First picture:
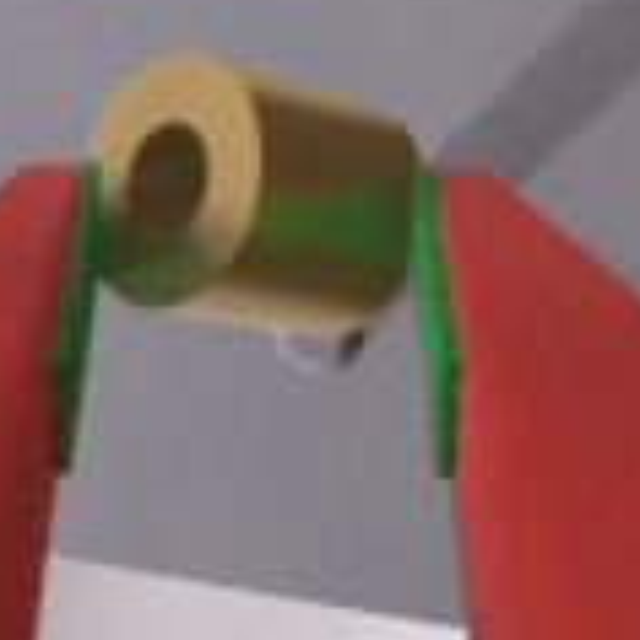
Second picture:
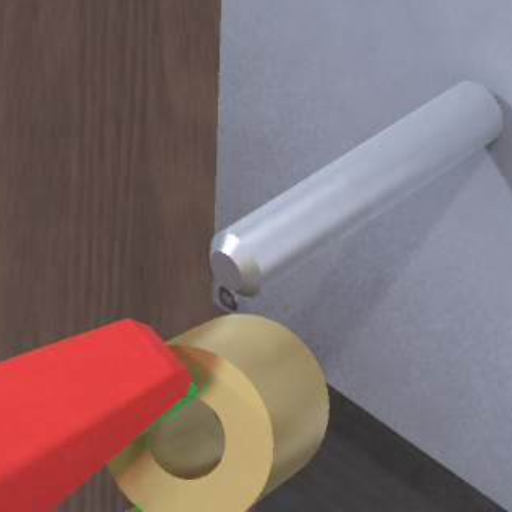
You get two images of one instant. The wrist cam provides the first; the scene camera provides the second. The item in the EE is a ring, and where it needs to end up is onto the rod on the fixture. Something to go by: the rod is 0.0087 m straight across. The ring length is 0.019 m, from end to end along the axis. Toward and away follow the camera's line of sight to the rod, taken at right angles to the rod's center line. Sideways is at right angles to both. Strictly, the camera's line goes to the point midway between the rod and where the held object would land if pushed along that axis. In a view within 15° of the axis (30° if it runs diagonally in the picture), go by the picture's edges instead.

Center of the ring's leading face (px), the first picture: (336,216)
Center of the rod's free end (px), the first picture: (313,332)
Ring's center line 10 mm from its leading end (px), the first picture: (249,197)
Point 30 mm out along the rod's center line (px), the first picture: (197,449)
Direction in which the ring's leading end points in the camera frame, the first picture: [0.70, 0.16, 0.69]
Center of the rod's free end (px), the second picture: (226,271)
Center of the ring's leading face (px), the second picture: (247,398)
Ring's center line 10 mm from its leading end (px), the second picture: (215,418)
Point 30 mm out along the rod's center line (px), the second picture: (34,393)
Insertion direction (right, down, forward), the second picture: [0.73, -0.41, 0.54]
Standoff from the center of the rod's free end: 10.1 mm
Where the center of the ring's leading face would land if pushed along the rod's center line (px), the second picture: (308,356)
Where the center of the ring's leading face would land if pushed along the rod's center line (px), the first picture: (369,187)
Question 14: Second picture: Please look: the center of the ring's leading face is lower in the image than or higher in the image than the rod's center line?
Lower
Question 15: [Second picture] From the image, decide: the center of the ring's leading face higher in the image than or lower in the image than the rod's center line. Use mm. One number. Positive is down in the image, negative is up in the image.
13.7
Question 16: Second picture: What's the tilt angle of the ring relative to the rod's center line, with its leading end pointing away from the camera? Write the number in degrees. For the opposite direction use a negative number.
35
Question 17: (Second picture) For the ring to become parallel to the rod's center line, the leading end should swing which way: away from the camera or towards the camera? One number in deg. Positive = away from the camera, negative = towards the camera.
-35
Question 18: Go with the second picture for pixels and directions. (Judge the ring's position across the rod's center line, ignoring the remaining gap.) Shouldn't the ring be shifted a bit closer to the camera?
No
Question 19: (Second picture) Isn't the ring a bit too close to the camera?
Yes
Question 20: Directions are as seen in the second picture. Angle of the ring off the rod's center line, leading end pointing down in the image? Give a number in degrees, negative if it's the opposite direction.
2
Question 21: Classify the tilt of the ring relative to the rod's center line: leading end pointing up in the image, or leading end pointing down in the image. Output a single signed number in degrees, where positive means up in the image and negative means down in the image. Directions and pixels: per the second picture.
-2
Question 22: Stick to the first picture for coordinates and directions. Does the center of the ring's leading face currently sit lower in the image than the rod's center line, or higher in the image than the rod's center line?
Higher
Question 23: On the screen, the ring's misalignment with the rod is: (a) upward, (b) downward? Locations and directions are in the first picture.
(a) upward
